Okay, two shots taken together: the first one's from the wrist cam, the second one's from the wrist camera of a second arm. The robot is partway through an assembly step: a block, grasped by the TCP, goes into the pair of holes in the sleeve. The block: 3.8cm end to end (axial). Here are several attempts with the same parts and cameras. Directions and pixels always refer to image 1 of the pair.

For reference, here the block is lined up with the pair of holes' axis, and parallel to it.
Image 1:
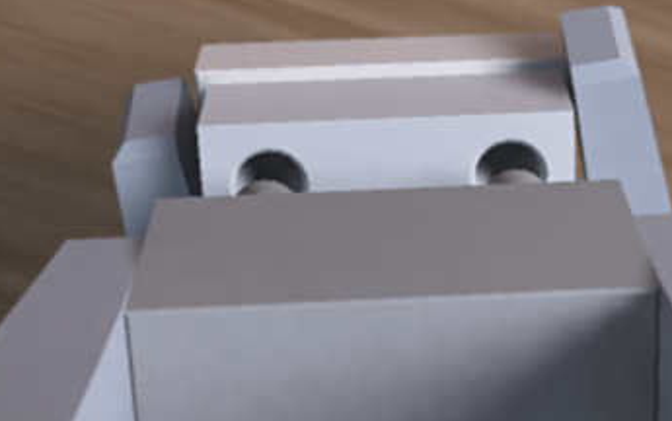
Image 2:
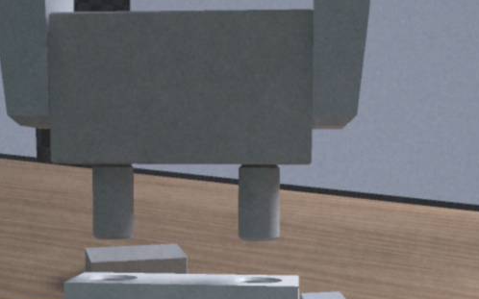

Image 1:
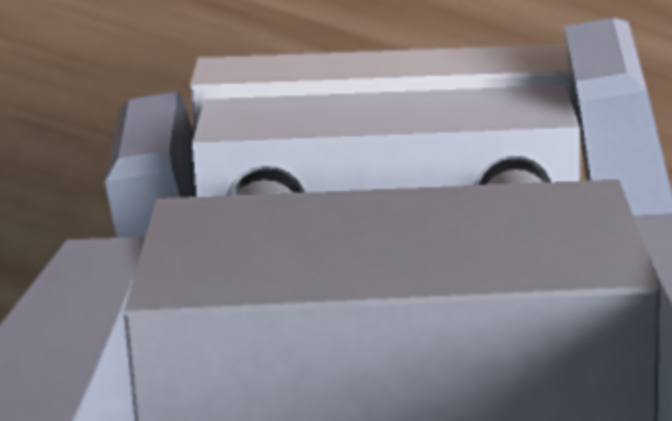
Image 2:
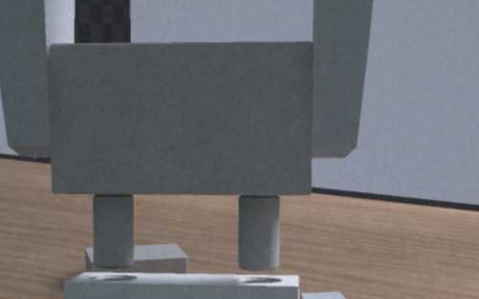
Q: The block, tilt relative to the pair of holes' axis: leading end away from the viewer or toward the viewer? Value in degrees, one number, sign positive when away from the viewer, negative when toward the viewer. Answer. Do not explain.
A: 0.0
